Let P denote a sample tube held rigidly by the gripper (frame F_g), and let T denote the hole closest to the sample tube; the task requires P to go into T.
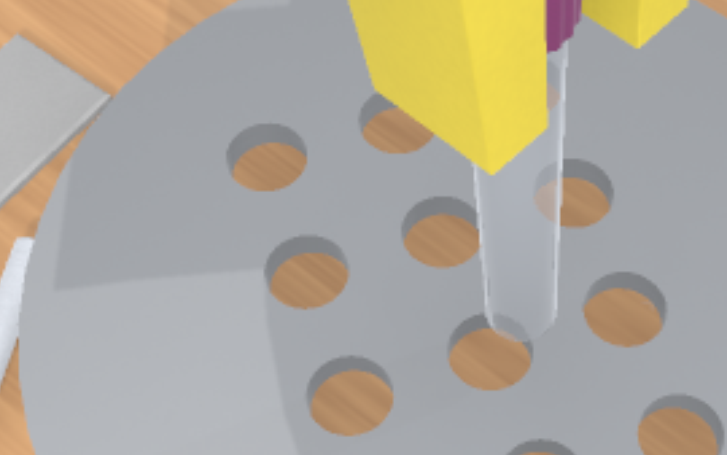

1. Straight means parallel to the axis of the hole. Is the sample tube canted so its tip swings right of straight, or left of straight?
Right

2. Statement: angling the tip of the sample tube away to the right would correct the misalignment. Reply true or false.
false

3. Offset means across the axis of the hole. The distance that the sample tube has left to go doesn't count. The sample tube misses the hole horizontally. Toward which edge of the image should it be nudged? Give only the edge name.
left

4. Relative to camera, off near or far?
Far

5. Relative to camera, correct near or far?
Near
